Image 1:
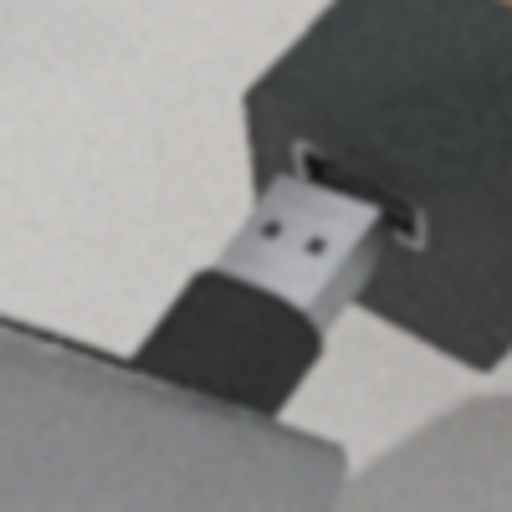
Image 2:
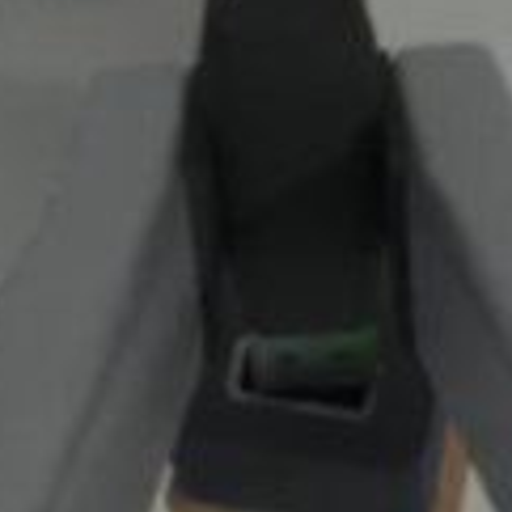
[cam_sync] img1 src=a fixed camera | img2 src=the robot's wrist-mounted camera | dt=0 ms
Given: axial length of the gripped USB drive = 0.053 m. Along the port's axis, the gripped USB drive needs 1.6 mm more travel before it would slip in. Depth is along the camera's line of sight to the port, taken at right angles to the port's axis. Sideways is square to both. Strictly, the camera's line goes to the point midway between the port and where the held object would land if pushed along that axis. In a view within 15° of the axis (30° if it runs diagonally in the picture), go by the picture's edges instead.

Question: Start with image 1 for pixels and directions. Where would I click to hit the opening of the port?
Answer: [360, 194]
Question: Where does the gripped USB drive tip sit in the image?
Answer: [339, 204]
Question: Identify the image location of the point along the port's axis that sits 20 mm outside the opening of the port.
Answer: [222, 343]
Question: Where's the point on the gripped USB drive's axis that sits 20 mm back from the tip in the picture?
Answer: [210, 377]
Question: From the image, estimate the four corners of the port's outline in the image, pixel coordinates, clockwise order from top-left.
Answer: [300, 145], [416, 206], [419, 244], [304, 182]
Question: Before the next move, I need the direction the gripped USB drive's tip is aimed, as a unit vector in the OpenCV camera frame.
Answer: [0.56, -0.75, 0.36]
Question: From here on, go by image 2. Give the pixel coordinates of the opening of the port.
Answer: [304, 377]
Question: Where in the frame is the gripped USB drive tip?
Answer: [315, 368]
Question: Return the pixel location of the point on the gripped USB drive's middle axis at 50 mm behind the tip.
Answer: [285, 26]
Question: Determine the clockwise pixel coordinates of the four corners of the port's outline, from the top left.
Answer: [246, 341], [374, 362], [364, 413], [234, 391]
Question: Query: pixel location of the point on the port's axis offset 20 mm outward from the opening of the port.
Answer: [289, 292]
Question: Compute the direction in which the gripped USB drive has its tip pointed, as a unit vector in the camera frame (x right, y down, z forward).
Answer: [0.07, 0.63, 0.77]
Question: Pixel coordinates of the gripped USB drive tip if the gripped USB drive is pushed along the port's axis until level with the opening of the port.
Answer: [316, 374]
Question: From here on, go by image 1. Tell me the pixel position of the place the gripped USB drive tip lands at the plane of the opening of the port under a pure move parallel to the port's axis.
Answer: [350, 192]
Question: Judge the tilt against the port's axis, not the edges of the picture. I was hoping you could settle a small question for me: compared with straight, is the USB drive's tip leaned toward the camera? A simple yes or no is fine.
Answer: Yes
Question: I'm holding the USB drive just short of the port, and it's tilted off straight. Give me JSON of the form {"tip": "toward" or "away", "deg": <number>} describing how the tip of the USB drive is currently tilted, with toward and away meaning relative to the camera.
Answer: {"tip": "toward", "deg": 8}
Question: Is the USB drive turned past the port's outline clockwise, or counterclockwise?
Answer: counterclockwise
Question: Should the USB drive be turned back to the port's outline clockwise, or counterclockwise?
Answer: clockwise
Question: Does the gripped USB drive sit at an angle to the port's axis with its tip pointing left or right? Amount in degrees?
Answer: Left, 6 degrees
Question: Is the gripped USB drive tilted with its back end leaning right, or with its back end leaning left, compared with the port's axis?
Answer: Right
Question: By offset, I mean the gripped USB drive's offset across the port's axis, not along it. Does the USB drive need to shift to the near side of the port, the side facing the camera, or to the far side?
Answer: near
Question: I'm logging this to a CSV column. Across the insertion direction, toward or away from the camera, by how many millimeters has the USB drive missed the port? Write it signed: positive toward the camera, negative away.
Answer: -1
